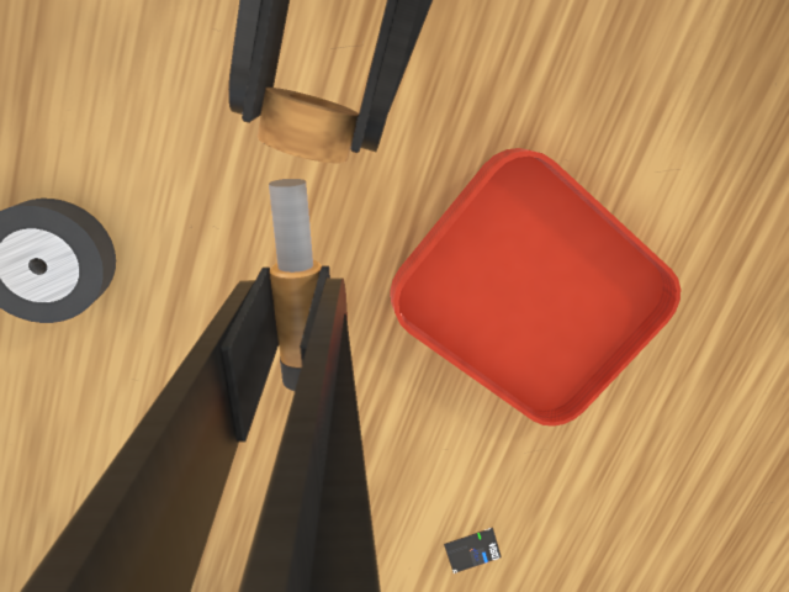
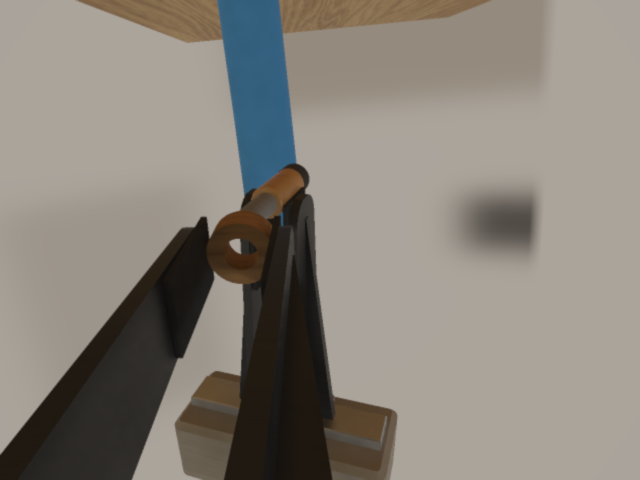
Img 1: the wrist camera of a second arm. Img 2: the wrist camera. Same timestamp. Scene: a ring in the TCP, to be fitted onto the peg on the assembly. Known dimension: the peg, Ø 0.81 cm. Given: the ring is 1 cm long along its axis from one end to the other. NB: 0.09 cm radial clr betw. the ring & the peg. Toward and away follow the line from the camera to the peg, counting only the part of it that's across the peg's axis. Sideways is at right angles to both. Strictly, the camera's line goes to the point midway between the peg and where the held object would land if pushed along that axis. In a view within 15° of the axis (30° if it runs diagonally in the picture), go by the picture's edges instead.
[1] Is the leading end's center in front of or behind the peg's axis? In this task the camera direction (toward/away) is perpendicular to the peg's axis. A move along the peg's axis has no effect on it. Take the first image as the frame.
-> in front
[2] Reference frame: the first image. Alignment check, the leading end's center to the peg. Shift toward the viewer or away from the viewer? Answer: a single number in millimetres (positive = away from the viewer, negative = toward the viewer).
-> +2.2
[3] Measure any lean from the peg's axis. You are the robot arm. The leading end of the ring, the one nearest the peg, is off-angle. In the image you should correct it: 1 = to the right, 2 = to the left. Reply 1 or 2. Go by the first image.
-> 1
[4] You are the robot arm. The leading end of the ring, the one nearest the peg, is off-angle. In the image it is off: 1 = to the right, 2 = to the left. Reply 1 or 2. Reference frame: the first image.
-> 2
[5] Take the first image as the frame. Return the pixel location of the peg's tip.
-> x=287, y=182
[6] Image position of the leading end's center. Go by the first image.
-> x=303, y=148
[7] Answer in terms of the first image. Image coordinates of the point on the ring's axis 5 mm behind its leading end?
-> x=308, y=124
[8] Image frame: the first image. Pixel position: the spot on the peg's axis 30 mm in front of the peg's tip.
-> x=272, y=30
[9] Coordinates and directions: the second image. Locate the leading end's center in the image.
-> x=245, y=240
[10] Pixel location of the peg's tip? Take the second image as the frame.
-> x=242, y=224
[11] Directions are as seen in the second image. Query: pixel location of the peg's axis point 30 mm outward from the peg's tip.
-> x=192, y=268
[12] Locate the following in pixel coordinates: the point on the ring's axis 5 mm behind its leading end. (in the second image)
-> x=243, y=247
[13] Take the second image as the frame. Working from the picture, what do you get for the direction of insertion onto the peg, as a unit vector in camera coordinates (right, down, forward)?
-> [0.29, -0.41, 0.87]
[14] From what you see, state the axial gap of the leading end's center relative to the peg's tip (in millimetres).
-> 7.4
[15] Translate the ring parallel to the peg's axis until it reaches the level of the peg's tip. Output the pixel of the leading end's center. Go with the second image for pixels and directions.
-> x=255, y=230
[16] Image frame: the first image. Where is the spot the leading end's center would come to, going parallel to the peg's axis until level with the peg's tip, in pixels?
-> x=306, y=183
